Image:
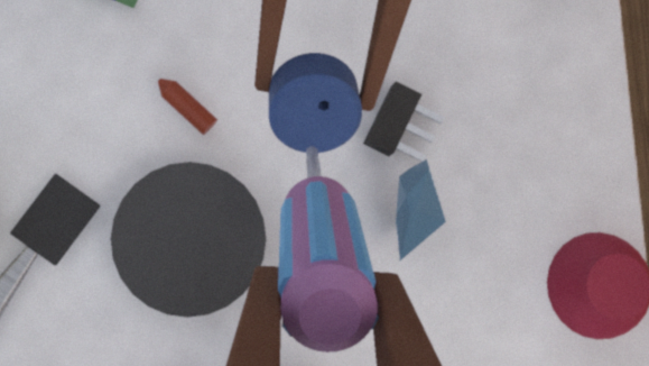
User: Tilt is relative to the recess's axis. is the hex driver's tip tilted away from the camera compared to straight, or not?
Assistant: yes
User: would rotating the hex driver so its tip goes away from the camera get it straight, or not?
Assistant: no
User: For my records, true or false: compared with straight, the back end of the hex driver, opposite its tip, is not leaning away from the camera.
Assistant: True
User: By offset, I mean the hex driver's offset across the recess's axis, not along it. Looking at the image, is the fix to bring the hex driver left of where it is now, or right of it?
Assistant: The fix is to bring it right.
